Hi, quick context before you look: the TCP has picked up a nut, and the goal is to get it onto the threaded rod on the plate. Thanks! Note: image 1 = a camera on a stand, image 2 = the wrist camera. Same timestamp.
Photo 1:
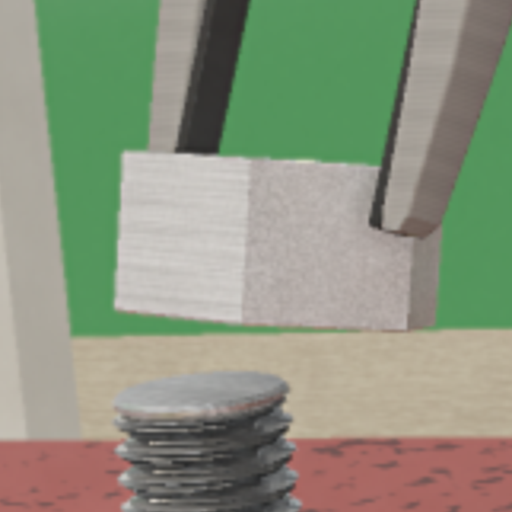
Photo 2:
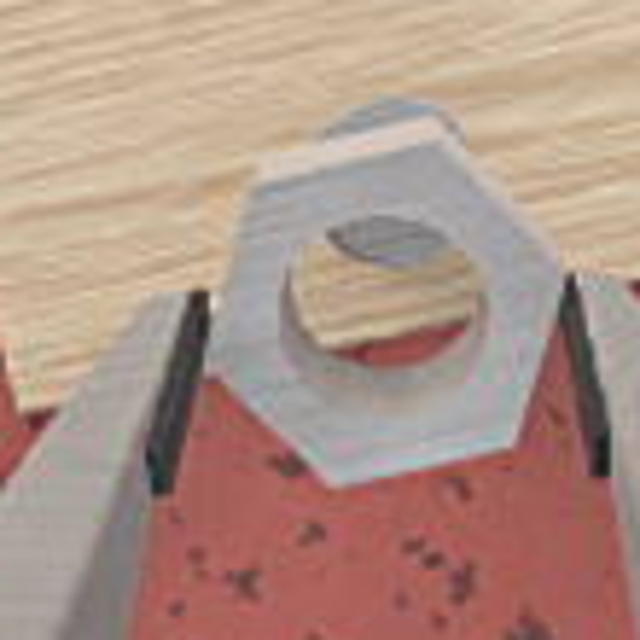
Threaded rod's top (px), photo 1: (199, 388)
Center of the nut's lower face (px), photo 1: (277, 319)
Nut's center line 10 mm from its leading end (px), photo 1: (283, 226)
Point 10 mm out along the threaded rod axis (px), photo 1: (190, 296)
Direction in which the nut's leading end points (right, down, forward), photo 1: [-0.06, 0.98, 0.17]
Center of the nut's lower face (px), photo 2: (386, 277)
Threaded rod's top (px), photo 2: (391, 179)
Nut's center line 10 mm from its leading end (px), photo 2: (384, 300)
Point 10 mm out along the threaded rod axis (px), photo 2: (388, 178)
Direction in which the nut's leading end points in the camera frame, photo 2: [-0.03, -0.11, 0.99]
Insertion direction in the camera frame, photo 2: [-0.02, 0.09, 1.00]
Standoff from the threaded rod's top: 6 mm
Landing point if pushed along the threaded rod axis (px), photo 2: (387, 275)
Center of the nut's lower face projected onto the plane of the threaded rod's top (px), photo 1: (282, 371)
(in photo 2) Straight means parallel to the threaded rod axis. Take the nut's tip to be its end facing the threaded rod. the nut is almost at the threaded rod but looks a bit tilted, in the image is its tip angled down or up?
its tip is angled up.
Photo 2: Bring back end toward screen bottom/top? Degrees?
Toward screen top, 11°
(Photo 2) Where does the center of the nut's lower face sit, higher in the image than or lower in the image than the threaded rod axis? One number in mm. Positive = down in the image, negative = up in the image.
11
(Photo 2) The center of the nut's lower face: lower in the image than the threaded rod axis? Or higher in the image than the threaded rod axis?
Lower
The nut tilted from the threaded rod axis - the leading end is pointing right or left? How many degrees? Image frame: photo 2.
1° left
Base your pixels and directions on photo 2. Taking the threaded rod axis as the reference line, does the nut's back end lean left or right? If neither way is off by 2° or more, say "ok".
ok
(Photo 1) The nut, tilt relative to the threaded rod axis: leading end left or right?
Left
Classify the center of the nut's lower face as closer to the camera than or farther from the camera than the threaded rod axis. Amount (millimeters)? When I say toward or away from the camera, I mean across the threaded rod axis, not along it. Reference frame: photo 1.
5 mm farther
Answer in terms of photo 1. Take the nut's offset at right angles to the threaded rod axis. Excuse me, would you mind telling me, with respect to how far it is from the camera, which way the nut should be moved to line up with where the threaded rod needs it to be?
Nearer the camera
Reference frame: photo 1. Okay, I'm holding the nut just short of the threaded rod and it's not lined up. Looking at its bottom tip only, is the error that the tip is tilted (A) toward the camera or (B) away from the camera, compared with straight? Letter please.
A
